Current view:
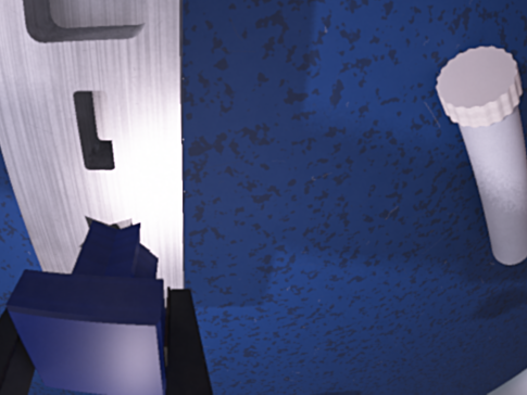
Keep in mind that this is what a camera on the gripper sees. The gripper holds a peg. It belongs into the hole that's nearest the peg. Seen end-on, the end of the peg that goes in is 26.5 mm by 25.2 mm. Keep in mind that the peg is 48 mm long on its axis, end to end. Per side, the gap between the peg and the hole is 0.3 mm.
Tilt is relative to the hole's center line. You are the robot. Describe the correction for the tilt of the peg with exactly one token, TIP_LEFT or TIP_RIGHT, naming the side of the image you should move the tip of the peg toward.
TIP_LEFT
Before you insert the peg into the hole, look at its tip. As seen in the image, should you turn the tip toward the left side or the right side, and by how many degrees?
The left side, 2 degrees
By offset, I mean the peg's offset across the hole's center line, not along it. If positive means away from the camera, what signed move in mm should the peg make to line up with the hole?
+3.0 mm
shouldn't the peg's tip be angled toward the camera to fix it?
yes
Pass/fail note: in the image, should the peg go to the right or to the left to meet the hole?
To the left
